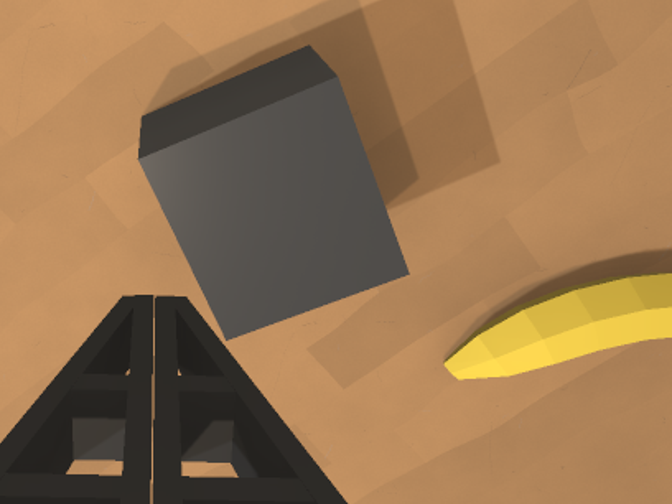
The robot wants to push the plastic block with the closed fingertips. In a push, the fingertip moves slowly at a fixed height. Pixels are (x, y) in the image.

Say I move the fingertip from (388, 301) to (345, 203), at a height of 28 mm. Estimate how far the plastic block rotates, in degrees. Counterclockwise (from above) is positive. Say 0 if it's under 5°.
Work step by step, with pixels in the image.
In the image, it goes mostly up.
The center of mass is at (268, 191). Projected to the push's height, it's at (271, 199).
The push's line passes right of the center of mass.
Pushing up, right of the center of mass, turns it counterclockwise.
Answer: 20
